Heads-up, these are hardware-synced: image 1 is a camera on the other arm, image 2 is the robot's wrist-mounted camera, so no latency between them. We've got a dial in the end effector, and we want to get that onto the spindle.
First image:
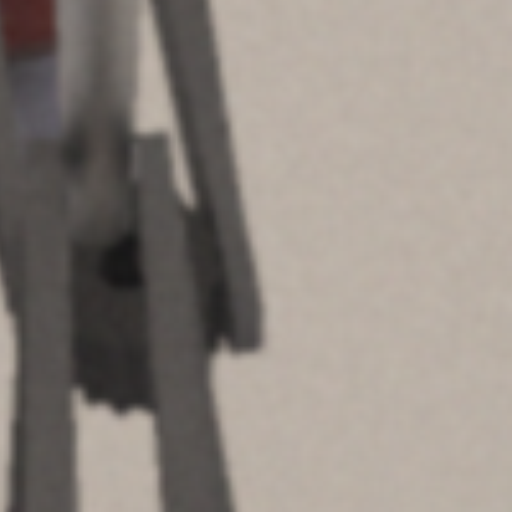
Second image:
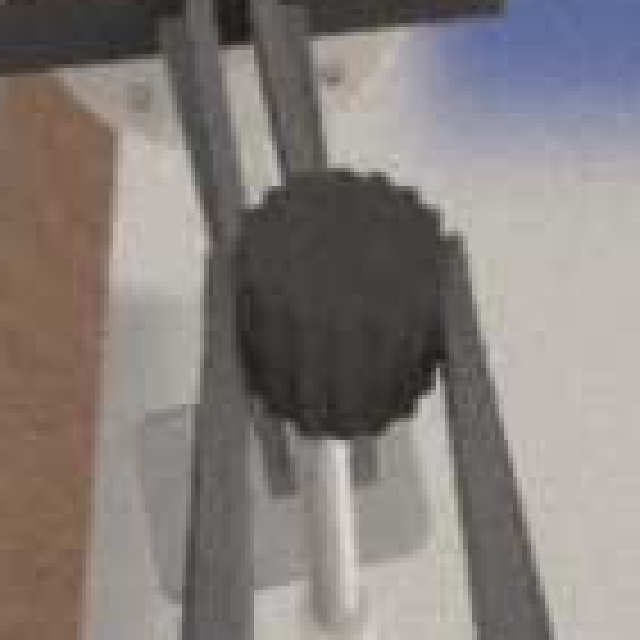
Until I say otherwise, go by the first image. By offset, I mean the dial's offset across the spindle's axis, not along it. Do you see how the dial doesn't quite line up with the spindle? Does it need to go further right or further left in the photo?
It needs to go further left.
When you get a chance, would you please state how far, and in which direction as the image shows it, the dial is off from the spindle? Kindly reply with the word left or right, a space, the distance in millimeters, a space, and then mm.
right 3 mm
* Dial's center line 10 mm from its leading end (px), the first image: (132, 306)
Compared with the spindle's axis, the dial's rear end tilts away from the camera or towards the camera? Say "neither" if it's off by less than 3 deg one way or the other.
Towards
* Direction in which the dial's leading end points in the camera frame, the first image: [-0.05, -0.54, -0.84]
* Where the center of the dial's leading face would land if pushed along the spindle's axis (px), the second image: (342, 393)
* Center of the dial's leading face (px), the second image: (340, 360)
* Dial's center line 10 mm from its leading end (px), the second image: (341, 292)
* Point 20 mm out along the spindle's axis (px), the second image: (306, 306)
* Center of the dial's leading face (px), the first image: (127, 260)
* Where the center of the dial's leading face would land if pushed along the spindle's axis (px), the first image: (128, 235)
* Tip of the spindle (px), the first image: (97, 219)
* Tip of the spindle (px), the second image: (316, 414)
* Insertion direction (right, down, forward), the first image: [0.03, -0.43, -0.90]
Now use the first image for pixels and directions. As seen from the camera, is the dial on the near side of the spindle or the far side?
near
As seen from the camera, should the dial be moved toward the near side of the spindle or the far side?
far
